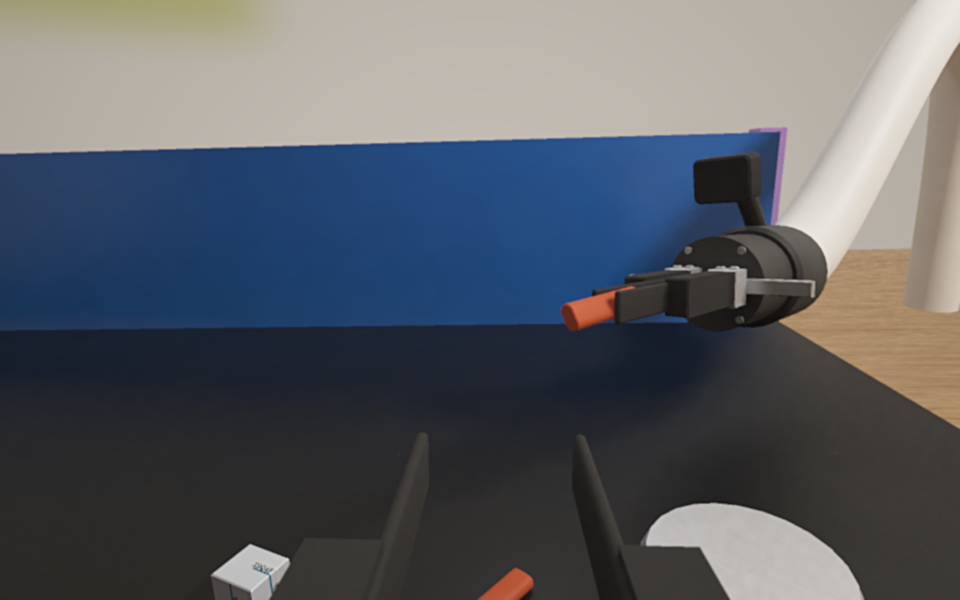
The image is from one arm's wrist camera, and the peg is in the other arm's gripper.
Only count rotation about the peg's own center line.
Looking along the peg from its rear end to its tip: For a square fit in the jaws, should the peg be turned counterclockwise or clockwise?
Counterclockwise
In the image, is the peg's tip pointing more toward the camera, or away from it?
Toward
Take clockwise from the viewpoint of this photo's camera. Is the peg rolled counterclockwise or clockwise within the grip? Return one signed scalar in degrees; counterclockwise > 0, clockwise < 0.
27
